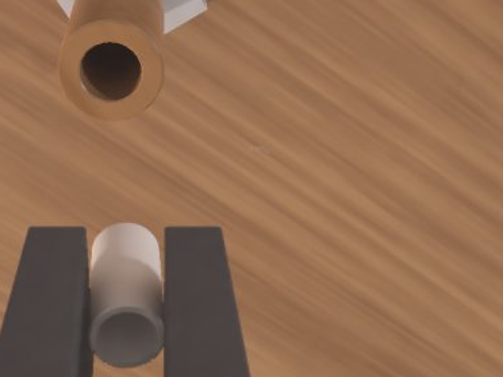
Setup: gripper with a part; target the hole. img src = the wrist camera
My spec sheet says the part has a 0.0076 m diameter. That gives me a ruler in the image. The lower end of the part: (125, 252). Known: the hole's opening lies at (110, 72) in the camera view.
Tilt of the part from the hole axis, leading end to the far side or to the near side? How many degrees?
Far side, 0.4°
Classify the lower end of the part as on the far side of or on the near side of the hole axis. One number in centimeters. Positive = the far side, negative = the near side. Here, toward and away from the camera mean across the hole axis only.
0.6
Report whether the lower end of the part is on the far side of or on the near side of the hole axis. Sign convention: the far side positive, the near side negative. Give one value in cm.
0.6
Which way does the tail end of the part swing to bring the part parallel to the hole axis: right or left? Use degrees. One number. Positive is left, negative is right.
2.5
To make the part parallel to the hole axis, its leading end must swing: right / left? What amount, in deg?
Right, 2.5°
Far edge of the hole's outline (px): (107, 101)
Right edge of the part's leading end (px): (158, 254)
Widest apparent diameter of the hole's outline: 62 px
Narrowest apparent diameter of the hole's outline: 58 px
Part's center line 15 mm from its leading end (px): (127, 325)
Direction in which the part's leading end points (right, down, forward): [-0.06, -0.41, 0.91]
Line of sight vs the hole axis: 19.6°
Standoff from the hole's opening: 4.3 cm
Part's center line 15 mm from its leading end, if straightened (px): (120, 325)
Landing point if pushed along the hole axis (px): (135, 113)
